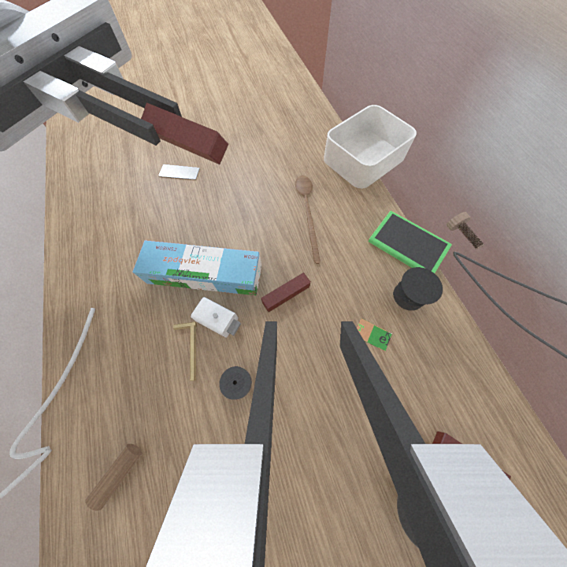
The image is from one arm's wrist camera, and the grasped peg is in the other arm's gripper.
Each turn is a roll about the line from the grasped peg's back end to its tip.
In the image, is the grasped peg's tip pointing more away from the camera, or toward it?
toward

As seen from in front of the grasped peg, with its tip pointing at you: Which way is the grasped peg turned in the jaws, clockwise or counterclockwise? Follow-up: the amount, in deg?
counterclockwise, 28°

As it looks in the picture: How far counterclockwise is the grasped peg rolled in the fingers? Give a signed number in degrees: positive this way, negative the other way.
28

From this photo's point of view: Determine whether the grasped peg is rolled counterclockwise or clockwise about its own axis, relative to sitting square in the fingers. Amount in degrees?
counterclockwise, 28°
